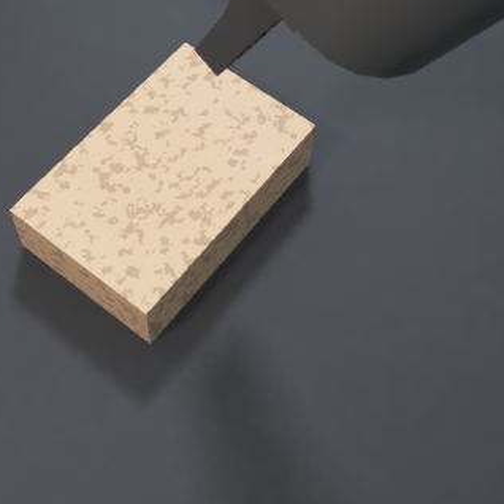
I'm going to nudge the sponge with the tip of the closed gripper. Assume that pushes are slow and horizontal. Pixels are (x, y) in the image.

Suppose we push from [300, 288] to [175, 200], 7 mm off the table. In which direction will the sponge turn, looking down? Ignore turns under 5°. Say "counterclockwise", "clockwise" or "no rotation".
no rotation
